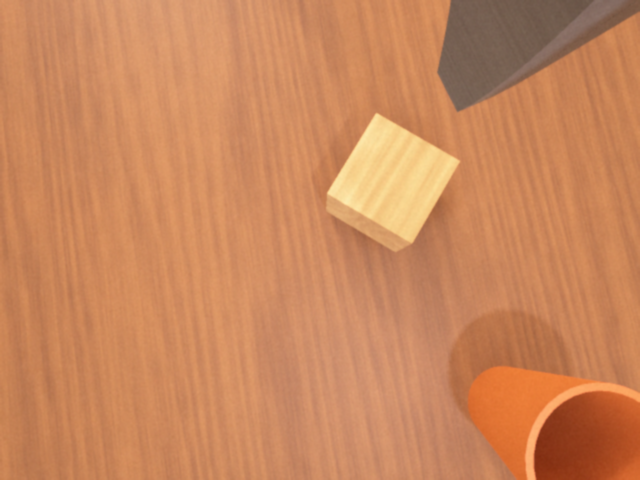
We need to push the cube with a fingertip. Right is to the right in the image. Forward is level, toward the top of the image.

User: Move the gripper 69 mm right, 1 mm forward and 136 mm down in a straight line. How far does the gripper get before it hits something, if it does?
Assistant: All the way
